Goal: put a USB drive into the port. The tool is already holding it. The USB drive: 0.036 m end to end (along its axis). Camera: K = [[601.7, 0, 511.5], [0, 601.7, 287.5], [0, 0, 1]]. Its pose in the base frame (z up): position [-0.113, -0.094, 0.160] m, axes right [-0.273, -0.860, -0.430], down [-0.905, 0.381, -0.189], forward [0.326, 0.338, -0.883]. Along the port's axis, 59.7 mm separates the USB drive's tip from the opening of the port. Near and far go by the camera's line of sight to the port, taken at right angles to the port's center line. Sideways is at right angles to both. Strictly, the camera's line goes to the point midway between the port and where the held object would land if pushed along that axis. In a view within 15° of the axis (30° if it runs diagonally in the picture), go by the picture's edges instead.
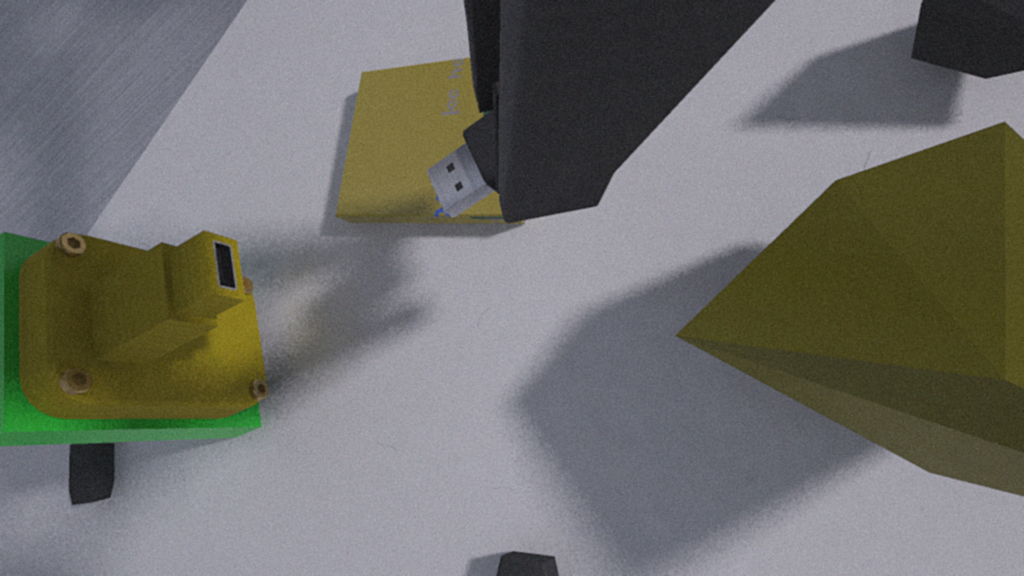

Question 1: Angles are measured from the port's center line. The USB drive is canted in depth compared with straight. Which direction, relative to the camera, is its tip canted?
Toward the camera
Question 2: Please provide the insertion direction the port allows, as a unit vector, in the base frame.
[0.00, 1.00, 0.00]
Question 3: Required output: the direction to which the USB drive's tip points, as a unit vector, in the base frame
[-0.13, 0.99, 0.01]
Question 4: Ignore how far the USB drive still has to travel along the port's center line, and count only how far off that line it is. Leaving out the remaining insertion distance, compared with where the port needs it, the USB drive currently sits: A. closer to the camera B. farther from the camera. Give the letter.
B
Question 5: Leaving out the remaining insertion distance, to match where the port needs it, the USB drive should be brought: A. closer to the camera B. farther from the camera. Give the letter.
A
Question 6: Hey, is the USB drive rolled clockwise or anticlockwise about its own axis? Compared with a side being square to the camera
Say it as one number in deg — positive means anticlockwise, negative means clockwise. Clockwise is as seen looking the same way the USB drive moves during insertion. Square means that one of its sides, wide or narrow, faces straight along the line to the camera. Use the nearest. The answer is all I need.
-34
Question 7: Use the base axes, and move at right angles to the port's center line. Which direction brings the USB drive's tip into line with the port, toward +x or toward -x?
+x
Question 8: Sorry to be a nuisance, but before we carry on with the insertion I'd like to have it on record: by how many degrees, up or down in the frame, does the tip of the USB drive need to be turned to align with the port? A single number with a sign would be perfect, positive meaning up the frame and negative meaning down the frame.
+6°
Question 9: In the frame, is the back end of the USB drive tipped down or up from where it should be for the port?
up
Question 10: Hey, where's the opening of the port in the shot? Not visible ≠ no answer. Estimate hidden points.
[225, 265]
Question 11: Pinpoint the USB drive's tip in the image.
[439, 194]
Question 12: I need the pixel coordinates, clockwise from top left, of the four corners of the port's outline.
[214, 241], [229, 246], [235, 289], [219, 285]
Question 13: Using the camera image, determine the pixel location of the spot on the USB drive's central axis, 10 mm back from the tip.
[475, 170]
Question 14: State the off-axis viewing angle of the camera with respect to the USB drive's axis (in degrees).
72
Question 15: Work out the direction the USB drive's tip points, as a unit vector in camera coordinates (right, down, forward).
[-0.82, 0.49, 0.29]
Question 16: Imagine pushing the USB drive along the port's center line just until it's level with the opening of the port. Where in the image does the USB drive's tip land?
[252, 293]
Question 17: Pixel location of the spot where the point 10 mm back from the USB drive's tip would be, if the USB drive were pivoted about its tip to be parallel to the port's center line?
[476, 174]
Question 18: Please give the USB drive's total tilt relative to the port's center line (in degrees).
7
